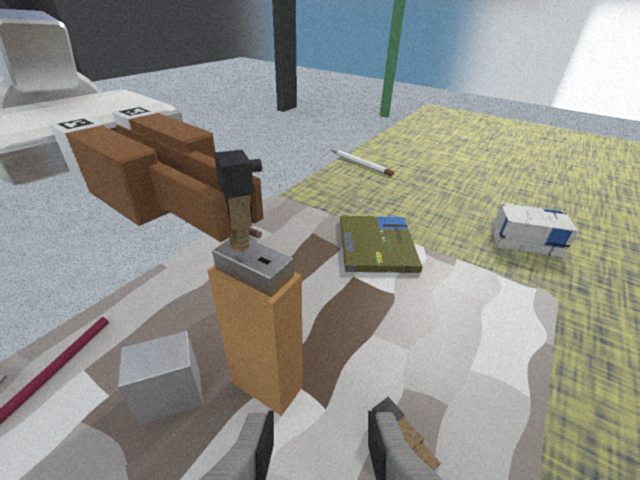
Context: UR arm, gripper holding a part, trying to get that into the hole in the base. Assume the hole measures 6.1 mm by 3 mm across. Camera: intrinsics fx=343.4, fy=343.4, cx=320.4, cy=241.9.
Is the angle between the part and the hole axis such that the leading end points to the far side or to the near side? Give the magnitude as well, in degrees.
Far side, 1 degree

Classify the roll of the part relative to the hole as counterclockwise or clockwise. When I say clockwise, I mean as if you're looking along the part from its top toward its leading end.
Clockwise

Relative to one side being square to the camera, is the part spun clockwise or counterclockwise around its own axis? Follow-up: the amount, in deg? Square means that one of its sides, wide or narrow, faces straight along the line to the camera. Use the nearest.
Can't tell exactly from this view: probably between 11 degrees clockwise and 21 degrees counterclockwise. I'd look again from closer, or from another side.

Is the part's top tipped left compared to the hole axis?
No

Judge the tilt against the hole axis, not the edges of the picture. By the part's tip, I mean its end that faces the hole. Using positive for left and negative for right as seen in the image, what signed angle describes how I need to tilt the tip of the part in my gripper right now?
-2°

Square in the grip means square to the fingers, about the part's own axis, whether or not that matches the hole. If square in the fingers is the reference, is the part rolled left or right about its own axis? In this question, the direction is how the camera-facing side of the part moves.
Left

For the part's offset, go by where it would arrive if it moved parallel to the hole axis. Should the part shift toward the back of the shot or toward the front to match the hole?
Toward the front

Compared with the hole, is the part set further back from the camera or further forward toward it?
Further back

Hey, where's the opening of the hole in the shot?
(264, 260)

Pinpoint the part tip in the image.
(240, 256)

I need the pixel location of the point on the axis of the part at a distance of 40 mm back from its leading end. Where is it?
(234, 175)

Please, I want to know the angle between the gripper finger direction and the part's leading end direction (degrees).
93 degrees

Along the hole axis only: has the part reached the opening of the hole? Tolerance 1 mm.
Yes

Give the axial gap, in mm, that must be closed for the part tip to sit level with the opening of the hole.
0 mm

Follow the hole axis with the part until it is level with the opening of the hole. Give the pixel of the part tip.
(240, 257)

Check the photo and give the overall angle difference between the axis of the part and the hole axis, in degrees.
3 degrees
